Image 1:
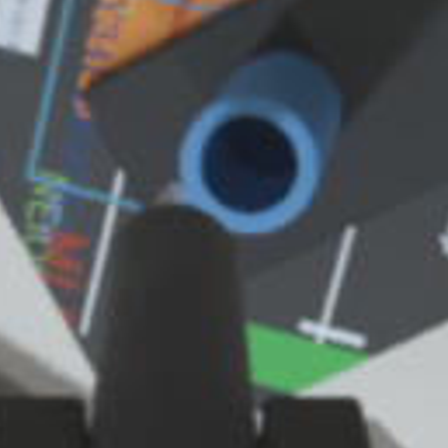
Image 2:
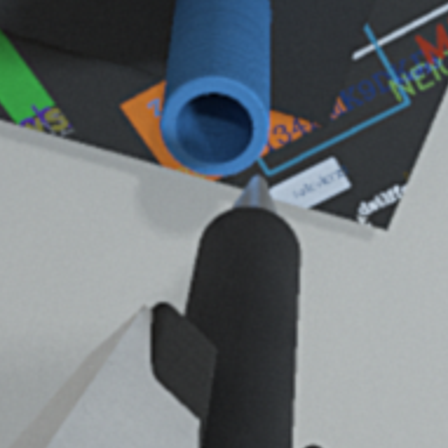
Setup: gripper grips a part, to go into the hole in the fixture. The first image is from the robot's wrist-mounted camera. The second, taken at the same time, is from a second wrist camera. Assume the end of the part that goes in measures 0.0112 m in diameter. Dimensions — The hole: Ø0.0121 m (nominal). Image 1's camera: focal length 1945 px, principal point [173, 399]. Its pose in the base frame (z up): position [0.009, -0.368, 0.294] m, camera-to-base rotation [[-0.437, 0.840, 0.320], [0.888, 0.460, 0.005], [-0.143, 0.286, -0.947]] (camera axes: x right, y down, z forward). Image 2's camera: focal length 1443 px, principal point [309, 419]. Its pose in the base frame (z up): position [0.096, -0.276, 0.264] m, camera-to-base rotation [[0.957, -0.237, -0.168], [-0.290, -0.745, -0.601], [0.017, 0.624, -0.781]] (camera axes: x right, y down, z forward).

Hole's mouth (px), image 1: [248, 165]
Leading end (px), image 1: [173, 191]
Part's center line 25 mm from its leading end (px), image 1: [173, 258]
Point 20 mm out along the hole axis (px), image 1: [229, 196]
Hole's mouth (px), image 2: [214, 128]
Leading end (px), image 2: [258, 182]
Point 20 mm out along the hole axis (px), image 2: [209, 195]
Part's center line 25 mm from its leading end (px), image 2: [250, 246]
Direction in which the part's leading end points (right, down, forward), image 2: [0.01, -0.48, 0.87]
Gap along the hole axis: 8.7 mm
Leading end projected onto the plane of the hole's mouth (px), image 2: [259, 154]
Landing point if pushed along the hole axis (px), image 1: [183, 178]

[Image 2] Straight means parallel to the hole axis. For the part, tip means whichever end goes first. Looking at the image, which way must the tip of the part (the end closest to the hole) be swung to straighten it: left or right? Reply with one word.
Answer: left

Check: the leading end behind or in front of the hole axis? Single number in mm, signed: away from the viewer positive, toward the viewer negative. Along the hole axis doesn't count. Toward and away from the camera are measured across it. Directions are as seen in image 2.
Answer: 4.0

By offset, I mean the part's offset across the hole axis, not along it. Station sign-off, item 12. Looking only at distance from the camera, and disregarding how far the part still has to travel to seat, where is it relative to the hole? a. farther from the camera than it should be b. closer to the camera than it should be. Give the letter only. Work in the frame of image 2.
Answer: a

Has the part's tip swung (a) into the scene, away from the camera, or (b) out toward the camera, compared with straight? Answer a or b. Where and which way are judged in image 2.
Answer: a

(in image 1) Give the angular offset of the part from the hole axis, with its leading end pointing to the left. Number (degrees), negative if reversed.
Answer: 8
